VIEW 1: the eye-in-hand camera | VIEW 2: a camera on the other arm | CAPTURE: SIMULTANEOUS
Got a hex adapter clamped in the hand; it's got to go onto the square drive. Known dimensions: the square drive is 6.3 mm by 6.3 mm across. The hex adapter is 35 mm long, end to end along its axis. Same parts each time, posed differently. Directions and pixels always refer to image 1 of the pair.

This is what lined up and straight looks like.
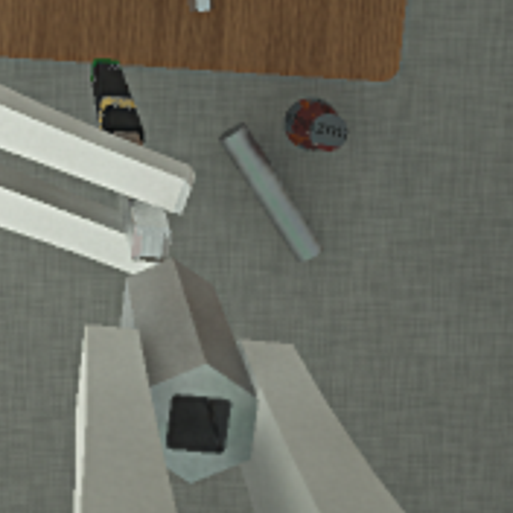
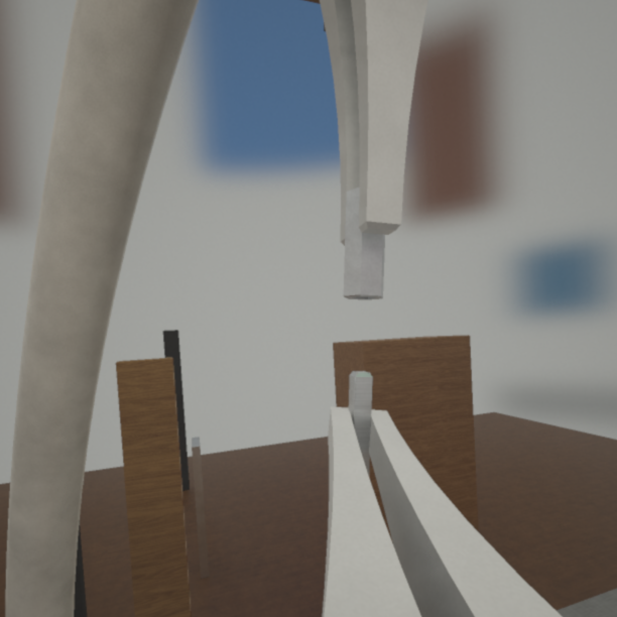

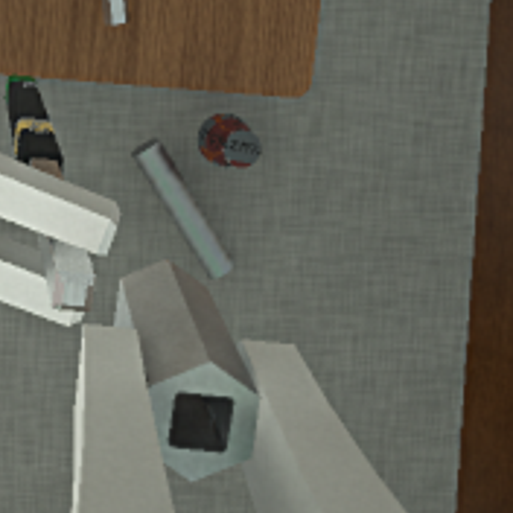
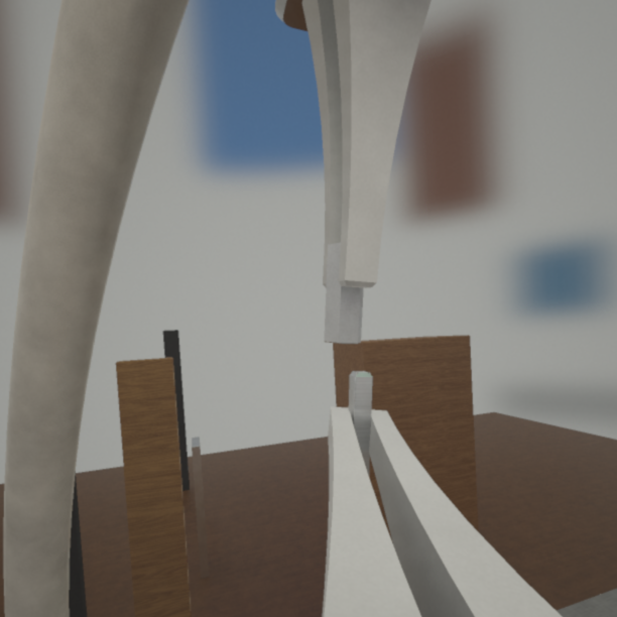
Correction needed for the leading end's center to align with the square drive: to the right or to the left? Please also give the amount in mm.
11.5 mm left
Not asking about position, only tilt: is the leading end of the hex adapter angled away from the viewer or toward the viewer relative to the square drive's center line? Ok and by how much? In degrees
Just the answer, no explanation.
1.3° away
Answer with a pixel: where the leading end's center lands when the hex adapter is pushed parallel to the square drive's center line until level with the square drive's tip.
(148, 281)

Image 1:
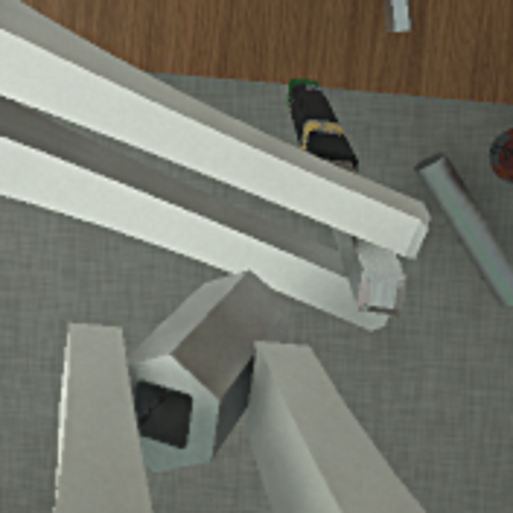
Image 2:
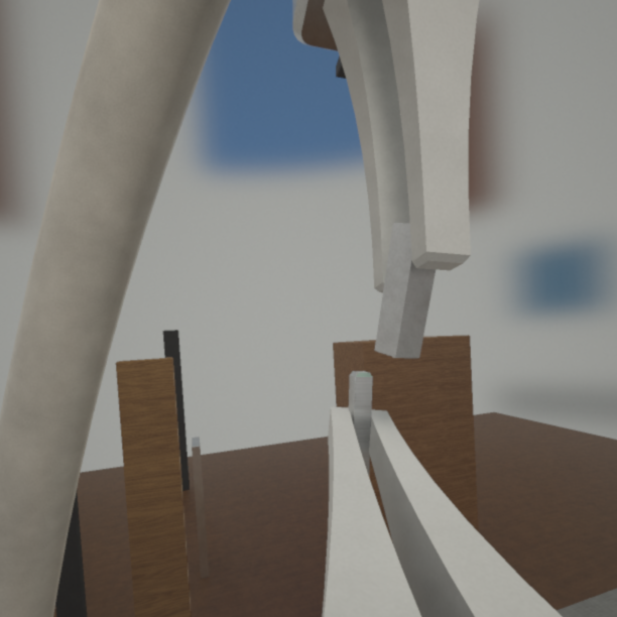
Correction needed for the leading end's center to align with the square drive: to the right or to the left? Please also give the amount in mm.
19.9 mm right
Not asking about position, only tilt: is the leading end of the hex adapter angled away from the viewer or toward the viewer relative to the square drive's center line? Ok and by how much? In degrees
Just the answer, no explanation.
5.2° away
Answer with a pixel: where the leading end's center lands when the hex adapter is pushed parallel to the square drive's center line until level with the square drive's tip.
(243, 297)

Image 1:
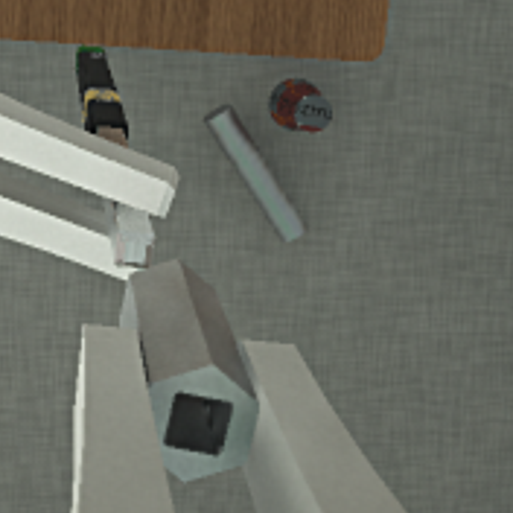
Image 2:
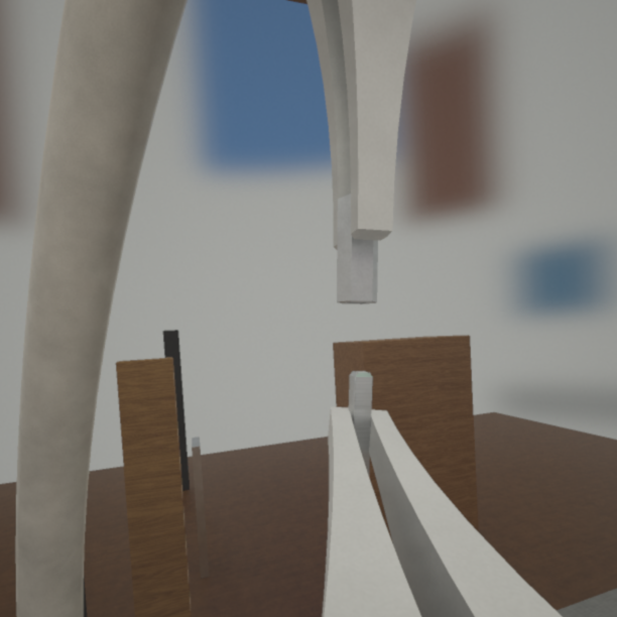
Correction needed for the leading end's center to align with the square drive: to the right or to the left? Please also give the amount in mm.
2.8 mm left
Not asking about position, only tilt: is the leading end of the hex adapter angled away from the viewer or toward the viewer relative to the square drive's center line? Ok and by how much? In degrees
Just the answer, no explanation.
1.7° away
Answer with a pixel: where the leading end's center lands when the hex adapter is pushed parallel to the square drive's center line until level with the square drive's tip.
(150, 246)

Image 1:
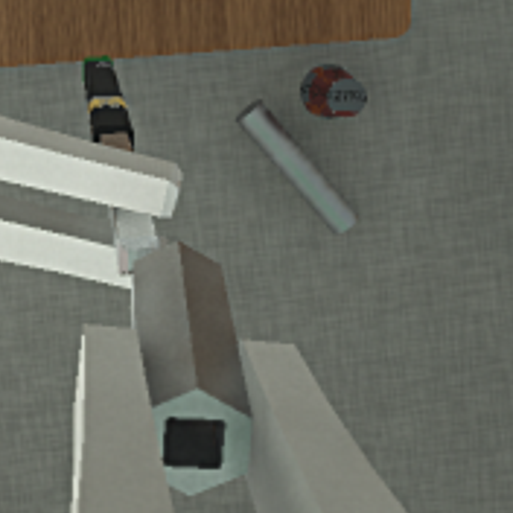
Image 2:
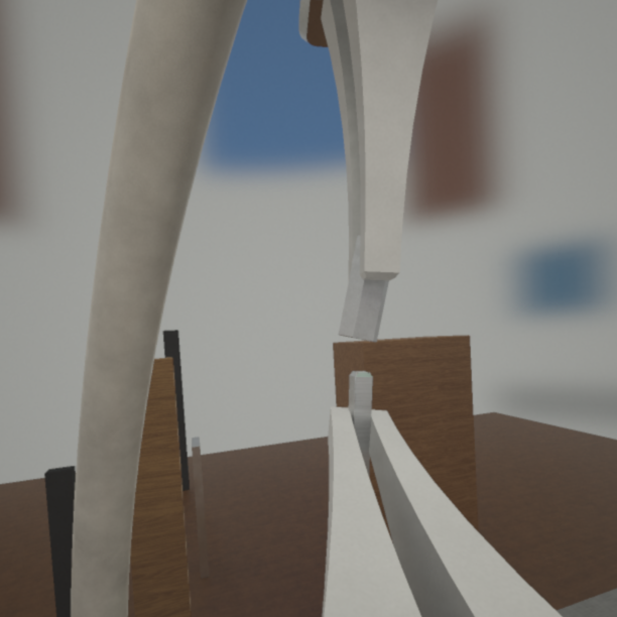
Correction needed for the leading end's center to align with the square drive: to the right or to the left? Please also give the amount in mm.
4.3 mm left
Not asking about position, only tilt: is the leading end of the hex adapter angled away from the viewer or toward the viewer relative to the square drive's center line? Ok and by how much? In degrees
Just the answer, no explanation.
8.0° toward
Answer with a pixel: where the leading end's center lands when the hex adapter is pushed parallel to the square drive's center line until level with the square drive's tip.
(167, 258)

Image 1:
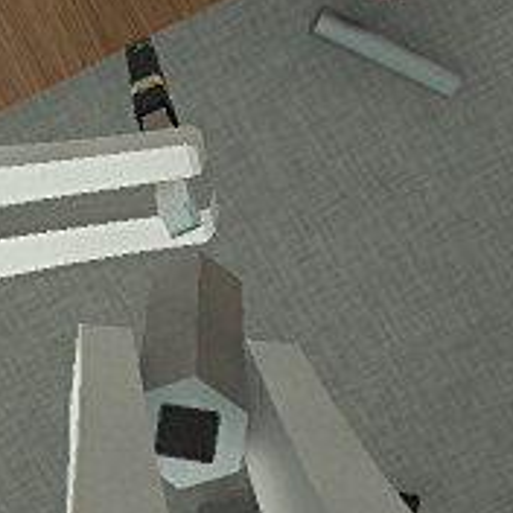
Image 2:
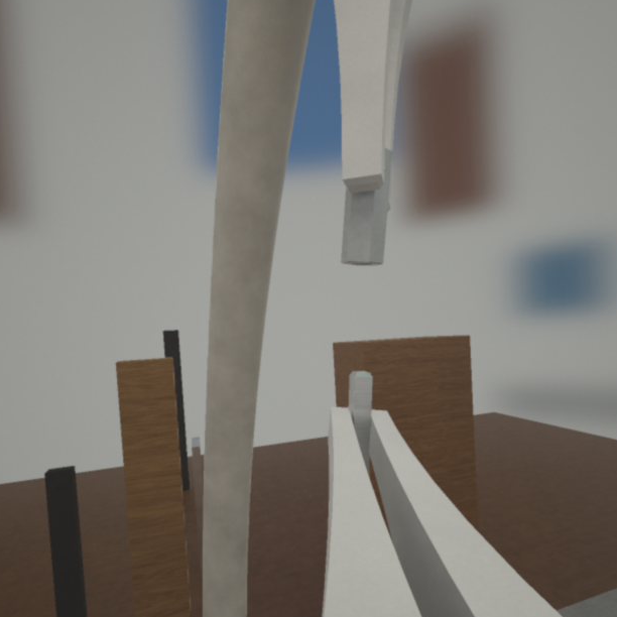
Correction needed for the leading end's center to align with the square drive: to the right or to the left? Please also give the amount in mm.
0.8 mm right
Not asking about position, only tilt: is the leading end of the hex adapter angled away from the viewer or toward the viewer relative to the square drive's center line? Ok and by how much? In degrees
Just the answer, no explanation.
1.5° toward
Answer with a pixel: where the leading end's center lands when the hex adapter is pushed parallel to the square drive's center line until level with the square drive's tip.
(175, 215)
